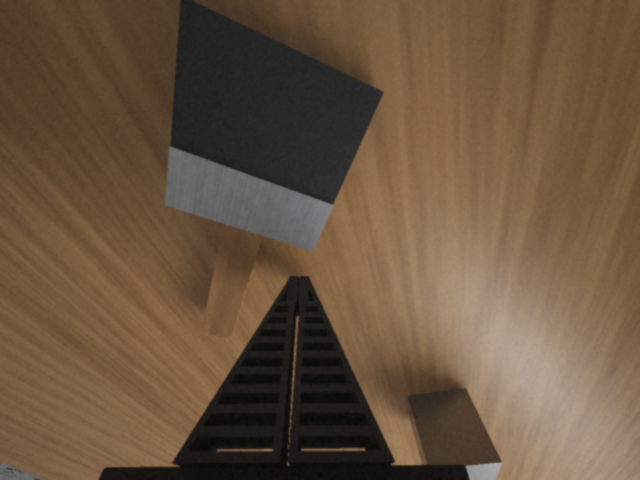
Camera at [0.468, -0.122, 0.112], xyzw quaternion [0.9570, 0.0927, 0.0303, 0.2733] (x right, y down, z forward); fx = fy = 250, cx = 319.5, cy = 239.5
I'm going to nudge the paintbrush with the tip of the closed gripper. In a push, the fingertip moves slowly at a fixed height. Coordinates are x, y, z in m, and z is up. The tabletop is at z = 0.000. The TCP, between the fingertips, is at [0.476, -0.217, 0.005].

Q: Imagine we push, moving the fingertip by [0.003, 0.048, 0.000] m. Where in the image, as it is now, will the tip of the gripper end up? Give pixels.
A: [322, 206]

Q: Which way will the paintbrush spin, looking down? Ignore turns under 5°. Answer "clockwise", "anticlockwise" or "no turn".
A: anticlockwise
